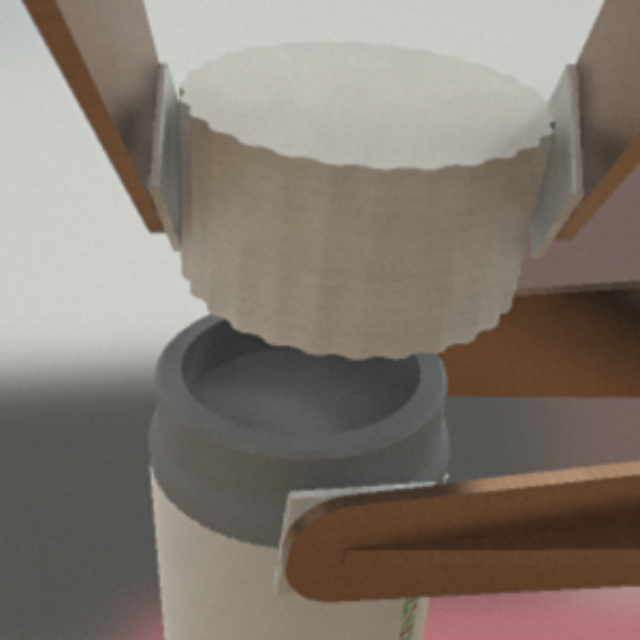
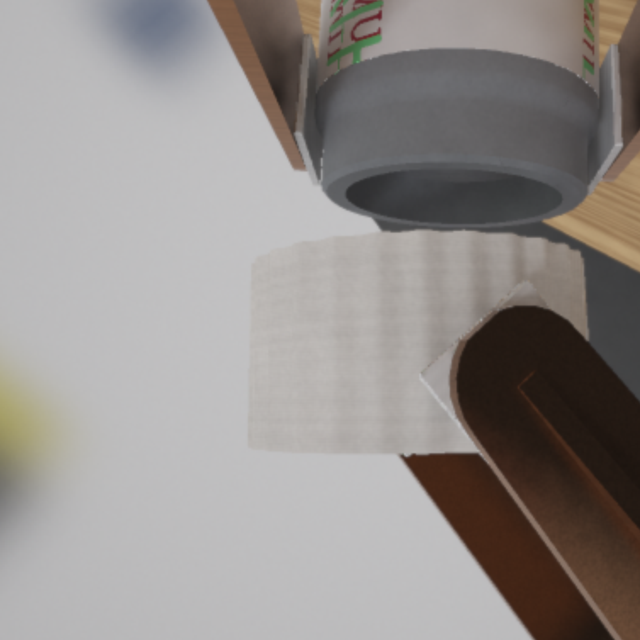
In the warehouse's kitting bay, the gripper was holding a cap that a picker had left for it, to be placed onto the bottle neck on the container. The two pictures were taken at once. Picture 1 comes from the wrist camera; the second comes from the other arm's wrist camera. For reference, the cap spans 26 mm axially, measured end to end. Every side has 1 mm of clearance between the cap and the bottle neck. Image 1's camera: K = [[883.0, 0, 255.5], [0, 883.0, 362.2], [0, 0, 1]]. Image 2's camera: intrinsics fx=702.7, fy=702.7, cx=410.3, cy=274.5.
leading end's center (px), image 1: (345, 264)
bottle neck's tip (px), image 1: (300, 363)
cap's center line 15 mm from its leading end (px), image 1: (356, 173)
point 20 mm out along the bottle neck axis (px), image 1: (303, 245)
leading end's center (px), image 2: (416, 268)
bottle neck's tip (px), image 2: (452, 200)
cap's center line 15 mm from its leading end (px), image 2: (419, 364)
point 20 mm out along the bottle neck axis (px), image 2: (449, 316)
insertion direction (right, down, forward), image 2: [0.04, -0.99, 0.15]
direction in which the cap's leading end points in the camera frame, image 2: [-0.02, -0.98, 0.18]
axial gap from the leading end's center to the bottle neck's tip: 13.4 mm
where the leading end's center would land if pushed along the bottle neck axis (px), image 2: (420, 186)
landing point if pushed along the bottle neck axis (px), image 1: (341, 338)
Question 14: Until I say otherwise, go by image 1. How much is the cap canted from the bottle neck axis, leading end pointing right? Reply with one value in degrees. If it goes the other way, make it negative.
-3
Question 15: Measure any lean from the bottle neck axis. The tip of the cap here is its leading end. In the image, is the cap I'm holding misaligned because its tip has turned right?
No
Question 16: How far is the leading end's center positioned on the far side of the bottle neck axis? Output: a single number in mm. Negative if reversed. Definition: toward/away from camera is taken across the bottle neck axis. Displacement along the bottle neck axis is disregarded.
8.0
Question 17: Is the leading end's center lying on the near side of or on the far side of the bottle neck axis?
far side
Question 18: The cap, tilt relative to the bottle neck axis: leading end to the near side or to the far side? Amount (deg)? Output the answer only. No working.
3° to the far side
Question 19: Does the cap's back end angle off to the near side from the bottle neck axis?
yes
